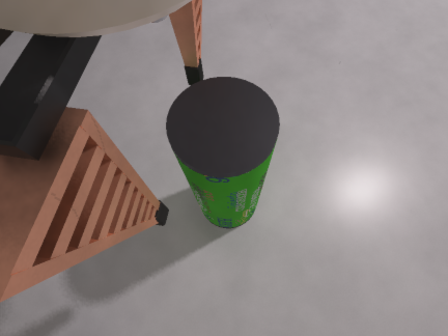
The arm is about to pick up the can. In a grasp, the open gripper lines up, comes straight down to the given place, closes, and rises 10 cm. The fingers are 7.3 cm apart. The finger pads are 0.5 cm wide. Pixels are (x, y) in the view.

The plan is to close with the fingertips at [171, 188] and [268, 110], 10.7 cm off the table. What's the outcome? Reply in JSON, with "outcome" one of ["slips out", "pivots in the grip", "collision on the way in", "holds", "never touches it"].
{"outcome": "holds"}
